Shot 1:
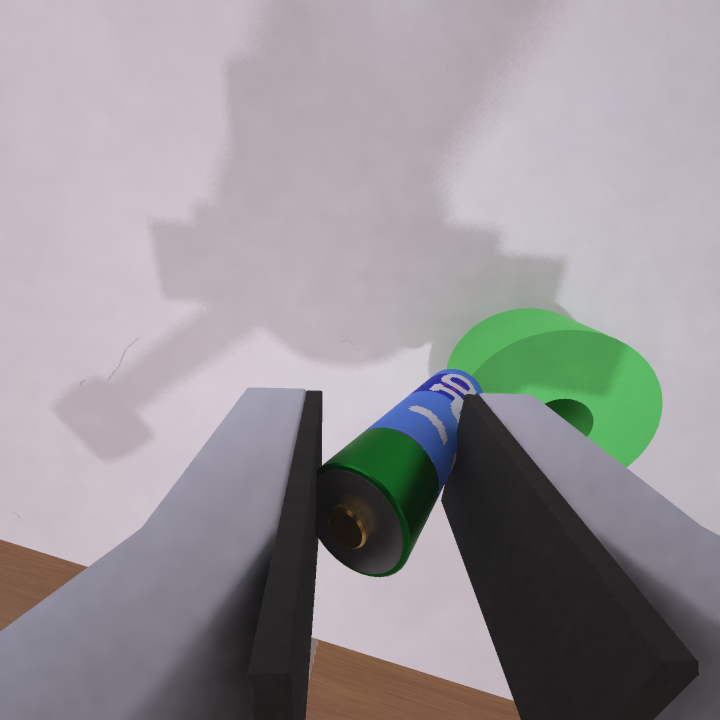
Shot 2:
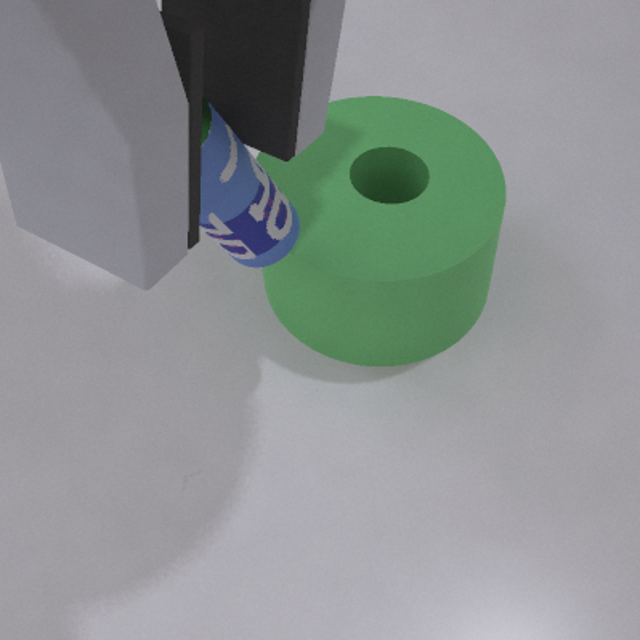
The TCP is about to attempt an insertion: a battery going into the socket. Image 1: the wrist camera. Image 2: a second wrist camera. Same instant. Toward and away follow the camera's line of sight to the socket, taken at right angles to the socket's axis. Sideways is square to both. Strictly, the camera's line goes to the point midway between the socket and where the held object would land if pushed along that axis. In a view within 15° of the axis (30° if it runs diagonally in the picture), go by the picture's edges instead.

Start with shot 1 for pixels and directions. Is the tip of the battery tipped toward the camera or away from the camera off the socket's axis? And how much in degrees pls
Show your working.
Tip at (453, 395)
50 mm back along its center line: (351, 522)
If it were straight, that would be at (517, 615)
The difference has a component of 113.4 px toward the camera
At about 7.79 px/mm, that's 113.4 / 7.79 = 14.6 mm
Its back end leans asin(14.6 / 50) = 17° that way, so its tip points away from the camera
Final answer: Away, 17°
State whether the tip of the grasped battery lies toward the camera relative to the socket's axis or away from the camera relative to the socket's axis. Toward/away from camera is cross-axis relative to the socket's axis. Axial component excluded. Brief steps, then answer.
Shot 1: tip at (453, 395), socket at (560, 424)
Shot 2: tip at (262, 231), socket at (389, 174)
Let g be the gap along the axis, d the offset away from shot 1's camera, and s the offset to the right in shot 1
s ≈ -19.2 mm
In shot 1 it looks -17.4 mm out along the axis: 0.61 g + 0.78 d + 0.12 s = -17.4
In shot 2 it looks -22.2 mm across the axis (right is positive): 0.98 d - 0.21 s = -22.2
Solving: g = 9.5 mm, d = -26.8 mm
Final answer: Toward
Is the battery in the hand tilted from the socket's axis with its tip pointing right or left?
Right
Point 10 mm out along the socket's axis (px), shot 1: (578, 446)
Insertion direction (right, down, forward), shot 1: [0.17, -0.34, 0.92]
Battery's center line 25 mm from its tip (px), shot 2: (205, 170)
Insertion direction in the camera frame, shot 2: [0.17, 0.43, 0.89]
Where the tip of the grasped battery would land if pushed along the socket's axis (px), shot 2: (266, 263)
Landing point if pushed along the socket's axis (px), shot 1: (449, 381)
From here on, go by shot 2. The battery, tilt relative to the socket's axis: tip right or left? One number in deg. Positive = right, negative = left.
15
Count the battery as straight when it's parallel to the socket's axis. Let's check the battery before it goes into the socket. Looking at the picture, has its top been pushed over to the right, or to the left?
Left
